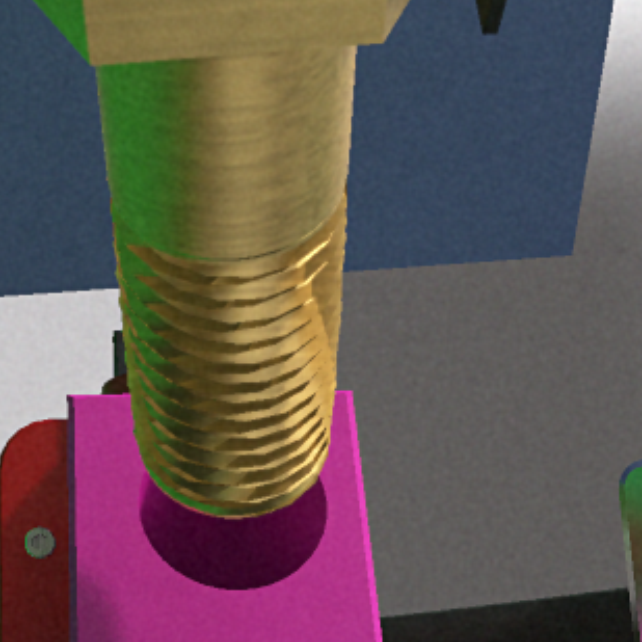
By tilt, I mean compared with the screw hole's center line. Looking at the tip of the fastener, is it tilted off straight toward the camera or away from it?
Toward

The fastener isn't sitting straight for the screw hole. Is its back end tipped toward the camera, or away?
Away

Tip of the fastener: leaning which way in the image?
Right

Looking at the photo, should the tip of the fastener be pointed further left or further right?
It should be pointed further left.

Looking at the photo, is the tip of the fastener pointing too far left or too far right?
It's pointing too far right.

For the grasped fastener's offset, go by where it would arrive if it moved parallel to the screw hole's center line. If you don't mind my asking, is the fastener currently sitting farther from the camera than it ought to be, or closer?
closer

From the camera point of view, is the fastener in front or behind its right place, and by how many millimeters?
In front, 0.7 mm

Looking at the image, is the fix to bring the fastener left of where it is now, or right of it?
The fix is to bring it right.
